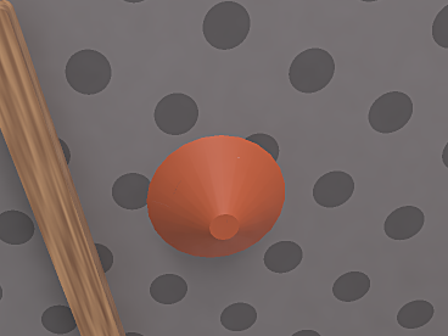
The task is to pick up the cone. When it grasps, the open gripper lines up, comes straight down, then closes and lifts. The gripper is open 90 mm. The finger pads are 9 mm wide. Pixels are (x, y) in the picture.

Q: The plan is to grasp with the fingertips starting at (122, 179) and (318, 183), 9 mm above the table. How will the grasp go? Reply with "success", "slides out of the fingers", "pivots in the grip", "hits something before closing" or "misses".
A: slides out of the fingers
